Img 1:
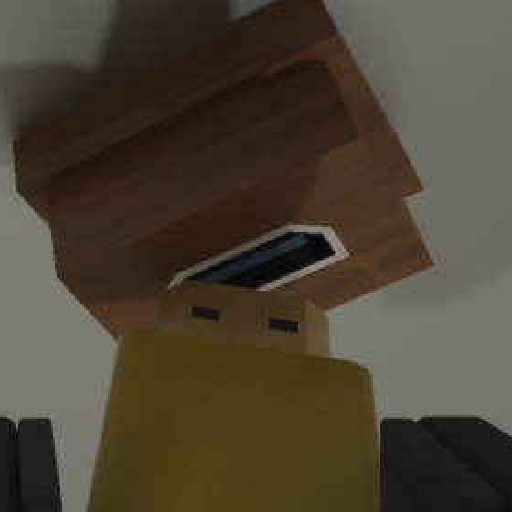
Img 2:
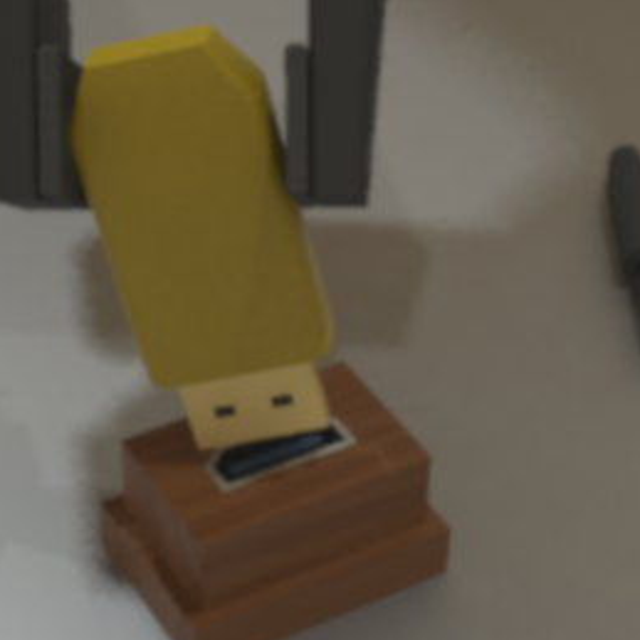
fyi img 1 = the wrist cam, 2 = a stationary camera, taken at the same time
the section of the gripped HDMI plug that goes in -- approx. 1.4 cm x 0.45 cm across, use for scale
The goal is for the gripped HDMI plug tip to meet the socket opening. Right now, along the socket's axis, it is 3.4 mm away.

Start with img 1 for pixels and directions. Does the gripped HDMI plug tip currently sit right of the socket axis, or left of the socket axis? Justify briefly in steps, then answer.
Leading end at (242, 307), socket at (247, 271)
Gap along the axis ≈ 3.4 mm
Pushed straight in, it lands at (234, 276)
Its miss has a component of 14.5 px left
Scale that way ≈ 11.64 px/mm
Offset = 14.5 / 11.64 = 1.2 mm
Answer: left
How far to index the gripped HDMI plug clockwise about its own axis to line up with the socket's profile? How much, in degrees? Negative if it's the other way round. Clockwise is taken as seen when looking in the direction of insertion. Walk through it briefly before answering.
Across its leading end, its midline runs from (160, 294) to (327, 319)
Matched to the socket, that would run from (169, 330) to (321, 282)
So it's rolled about 32° clockwise
Answer: -32
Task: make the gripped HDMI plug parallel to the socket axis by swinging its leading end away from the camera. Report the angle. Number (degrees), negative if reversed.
-14
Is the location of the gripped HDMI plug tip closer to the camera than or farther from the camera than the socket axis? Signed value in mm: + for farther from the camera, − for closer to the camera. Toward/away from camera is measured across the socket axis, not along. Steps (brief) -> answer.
Img 1: leading end at (242, 307), socket at (247, 271)
Img 2: leading end at (265, 428), socket at (275, 448)
Let g be the gap along the axis, d the offset away from img 1's camera, and s the offset to the right in img 1
s ≈ -1.2 mm
In img 1 it looks 2.8 mm out along the axis: 0.77 g + 0.64 d + 0.01 s = 2.8
In img 2 it looks 2.1 mm out along the axis: 0.74 g - 0.65 d + 0.18 s = 2.1
Solving: g = 3.4 mm, d = 0.3 mm
Answer: 0.3
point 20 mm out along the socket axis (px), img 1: (309, 478)
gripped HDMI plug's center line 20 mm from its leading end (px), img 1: (233, 492)
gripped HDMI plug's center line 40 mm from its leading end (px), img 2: (159, 82)
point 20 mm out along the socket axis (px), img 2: (277, 301)
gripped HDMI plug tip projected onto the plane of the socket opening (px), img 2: (265, 452)
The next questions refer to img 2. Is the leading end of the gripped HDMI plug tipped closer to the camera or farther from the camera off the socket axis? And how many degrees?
closer, 11°
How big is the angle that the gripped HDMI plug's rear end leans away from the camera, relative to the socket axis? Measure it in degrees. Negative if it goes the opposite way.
11
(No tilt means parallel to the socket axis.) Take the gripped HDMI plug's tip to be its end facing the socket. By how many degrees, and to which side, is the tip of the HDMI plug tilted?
15° to the right
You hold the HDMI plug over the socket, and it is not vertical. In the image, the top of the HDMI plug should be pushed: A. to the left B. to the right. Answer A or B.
B
